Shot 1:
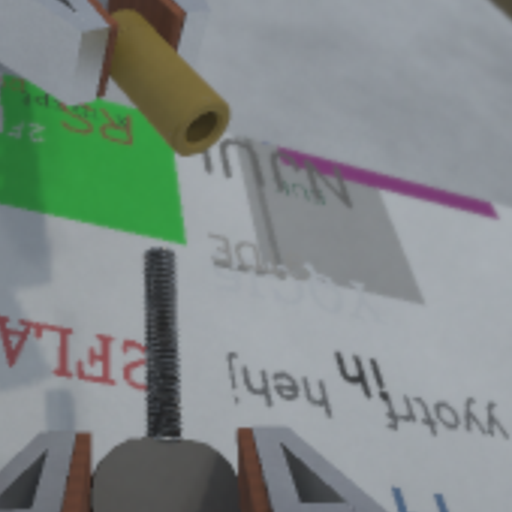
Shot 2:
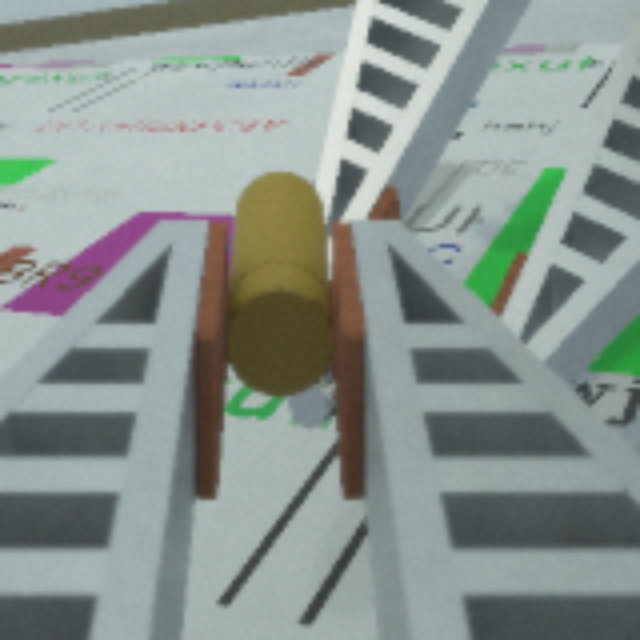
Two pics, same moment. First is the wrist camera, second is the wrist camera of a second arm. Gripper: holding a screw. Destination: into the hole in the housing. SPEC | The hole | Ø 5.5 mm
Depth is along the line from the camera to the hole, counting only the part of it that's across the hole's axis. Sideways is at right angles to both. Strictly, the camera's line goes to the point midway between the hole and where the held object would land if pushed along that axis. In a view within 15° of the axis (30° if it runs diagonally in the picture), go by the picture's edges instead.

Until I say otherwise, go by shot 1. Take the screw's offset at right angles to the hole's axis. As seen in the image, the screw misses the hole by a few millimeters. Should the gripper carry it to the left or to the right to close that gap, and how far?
To the right, 16 mm
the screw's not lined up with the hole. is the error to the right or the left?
to the left
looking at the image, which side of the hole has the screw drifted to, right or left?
left
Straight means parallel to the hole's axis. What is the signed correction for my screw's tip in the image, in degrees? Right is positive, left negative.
-32°
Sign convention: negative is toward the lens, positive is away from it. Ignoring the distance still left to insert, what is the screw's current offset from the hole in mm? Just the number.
16
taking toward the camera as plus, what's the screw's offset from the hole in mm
-16 mm
